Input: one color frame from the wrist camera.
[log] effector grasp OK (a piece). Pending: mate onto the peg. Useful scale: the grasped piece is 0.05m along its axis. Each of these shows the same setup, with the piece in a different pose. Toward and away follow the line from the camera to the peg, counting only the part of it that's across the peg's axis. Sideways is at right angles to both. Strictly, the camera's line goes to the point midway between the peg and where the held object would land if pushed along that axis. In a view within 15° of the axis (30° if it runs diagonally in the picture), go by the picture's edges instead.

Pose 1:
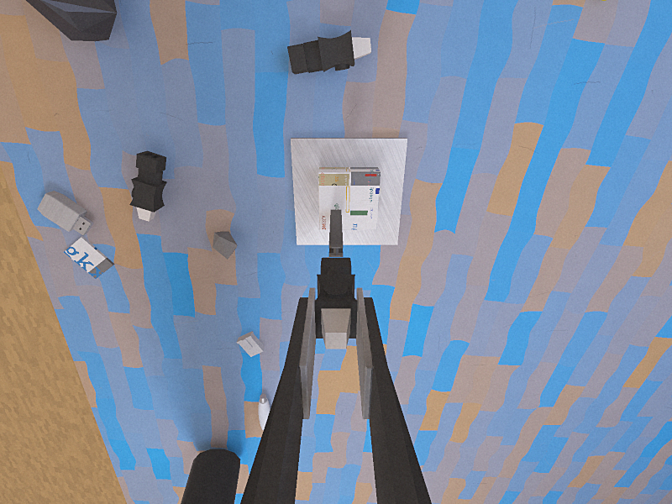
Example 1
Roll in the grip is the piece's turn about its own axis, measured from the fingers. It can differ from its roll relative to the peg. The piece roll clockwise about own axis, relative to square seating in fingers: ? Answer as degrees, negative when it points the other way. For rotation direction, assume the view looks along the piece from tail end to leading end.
0

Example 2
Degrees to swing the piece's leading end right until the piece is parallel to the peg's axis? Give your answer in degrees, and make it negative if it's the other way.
0

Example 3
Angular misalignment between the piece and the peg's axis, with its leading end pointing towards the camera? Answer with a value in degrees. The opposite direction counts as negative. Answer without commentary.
0

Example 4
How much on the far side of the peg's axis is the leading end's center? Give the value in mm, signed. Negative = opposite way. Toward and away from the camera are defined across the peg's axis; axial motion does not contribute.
0.0

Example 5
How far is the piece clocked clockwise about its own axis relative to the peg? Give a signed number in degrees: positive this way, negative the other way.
0

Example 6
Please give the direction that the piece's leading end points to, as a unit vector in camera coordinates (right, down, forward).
[0.00, -0.44, 0.90]

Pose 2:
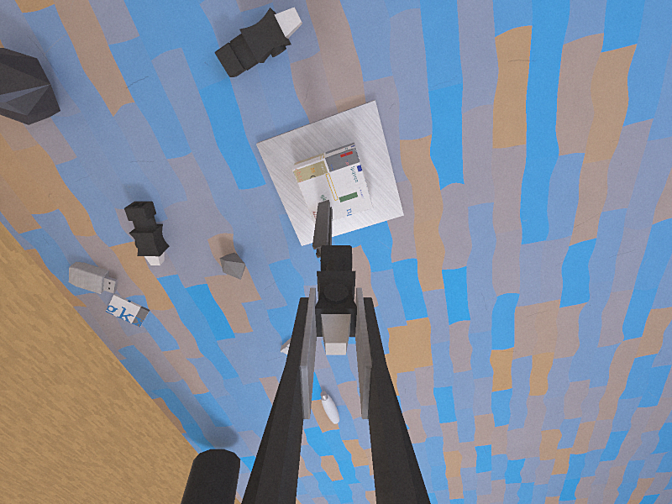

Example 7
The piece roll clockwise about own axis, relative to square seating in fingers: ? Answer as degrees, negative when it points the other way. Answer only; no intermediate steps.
0

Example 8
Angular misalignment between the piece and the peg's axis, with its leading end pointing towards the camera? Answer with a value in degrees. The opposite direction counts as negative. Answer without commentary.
+10

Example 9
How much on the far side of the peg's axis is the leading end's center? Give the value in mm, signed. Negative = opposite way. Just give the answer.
-3.8

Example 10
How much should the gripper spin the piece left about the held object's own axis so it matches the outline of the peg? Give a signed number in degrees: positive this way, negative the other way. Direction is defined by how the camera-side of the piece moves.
+19

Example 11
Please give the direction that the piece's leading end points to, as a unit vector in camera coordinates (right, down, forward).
[0.01, -0.65, 0.76]

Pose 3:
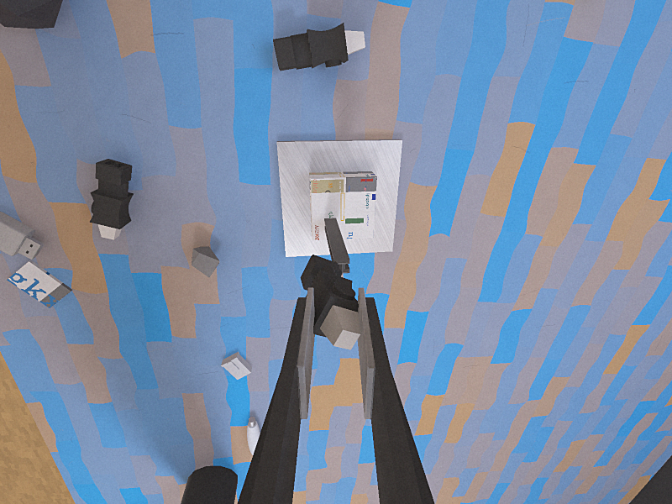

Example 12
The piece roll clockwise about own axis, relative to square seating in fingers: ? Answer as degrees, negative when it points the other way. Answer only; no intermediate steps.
+28

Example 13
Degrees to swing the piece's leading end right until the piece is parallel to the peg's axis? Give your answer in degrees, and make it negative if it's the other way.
+7

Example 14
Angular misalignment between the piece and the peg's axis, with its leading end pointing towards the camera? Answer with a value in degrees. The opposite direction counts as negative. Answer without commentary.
+2

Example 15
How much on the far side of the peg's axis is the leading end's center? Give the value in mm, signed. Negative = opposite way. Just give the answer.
-2.2

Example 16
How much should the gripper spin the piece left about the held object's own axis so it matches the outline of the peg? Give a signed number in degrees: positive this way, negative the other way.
+28

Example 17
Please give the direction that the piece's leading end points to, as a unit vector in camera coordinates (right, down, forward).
[-0.24, -0.43, 0.87]

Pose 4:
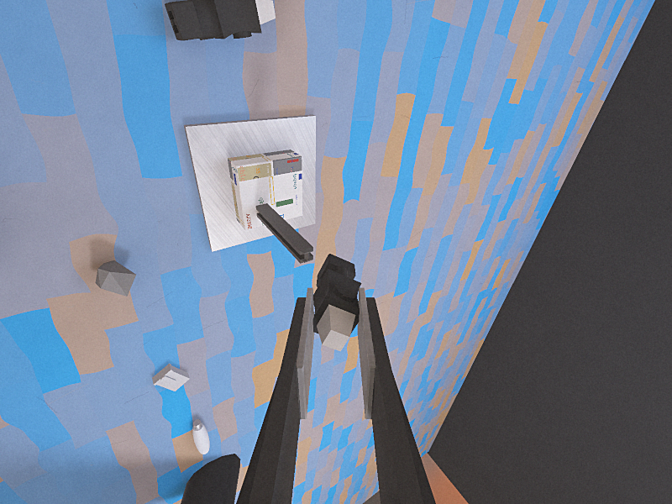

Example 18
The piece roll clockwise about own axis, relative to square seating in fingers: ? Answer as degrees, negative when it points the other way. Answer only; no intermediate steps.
+26

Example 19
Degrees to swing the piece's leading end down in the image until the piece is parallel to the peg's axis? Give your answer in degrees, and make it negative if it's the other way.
+21

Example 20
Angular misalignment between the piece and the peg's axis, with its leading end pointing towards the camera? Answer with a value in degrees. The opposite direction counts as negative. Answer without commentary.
-28

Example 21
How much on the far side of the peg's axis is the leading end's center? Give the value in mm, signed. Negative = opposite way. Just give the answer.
+4.4

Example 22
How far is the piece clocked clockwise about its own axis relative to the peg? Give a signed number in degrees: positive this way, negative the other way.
+26

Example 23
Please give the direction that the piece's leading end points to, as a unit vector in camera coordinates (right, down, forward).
[0.00, -0.44, 0.90]

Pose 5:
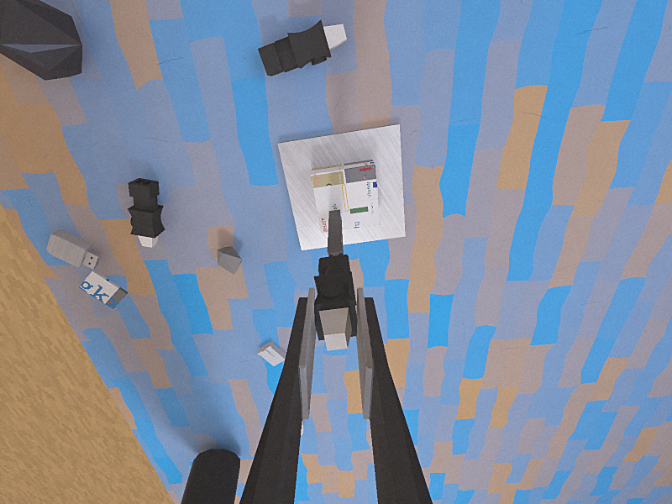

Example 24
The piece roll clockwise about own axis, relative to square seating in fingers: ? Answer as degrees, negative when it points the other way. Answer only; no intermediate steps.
-8

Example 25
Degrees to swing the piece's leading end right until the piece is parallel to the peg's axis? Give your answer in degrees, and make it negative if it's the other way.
0

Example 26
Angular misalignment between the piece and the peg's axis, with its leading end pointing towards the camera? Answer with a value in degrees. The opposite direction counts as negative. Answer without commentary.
0

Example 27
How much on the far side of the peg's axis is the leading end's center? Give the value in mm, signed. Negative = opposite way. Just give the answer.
-0.2

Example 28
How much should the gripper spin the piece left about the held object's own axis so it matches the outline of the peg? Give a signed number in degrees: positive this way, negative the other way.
0

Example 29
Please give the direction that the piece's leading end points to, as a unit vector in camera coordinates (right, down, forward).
[0.00, -0.47, 0.88]

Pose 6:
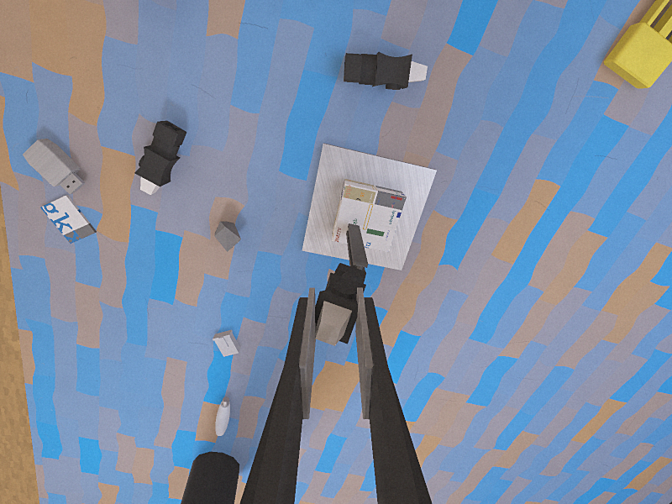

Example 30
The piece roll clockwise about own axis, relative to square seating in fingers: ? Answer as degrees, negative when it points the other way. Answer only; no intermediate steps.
+16

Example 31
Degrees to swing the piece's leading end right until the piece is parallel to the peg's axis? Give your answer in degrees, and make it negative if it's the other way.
-10

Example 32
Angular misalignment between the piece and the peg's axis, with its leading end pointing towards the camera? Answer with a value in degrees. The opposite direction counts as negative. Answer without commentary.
-9

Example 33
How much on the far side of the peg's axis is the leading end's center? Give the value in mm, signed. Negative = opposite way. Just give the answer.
-2.1

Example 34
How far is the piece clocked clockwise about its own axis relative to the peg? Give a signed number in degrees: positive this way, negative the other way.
+3

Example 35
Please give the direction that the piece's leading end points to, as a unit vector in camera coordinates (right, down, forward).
[0.18, -0.29, 0.94]

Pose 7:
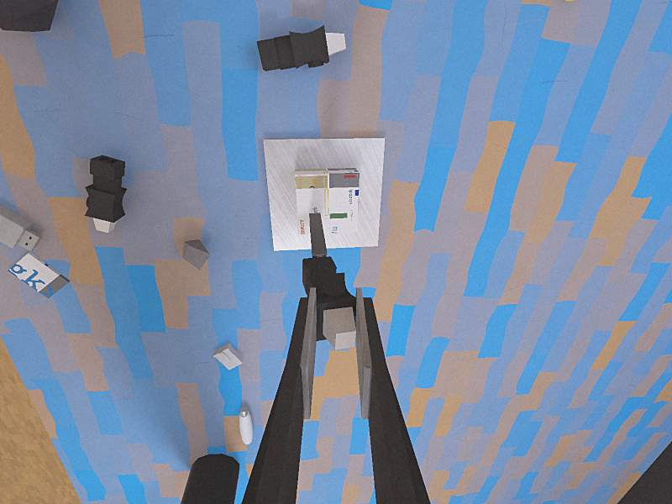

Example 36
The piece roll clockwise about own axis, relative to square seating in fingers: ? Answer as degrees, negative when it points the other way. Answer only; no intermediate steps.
+3

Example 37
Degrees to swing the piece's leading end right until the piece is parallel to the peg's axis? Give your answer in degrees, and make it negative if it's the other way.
+9

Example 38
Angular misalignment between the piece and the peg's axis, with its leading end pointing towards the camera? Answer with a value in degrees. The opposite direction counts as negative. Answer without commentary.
+1

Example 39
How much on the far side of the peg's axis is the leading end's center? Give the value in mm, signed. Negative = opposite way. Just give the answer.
-0.7

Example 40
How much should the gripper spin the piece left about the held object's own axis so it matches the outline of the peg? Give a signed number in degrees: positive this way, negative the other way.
+3

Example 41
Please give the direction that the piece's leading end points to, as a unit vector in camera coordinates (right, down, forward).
[-0.25, -0.44, 0.86]
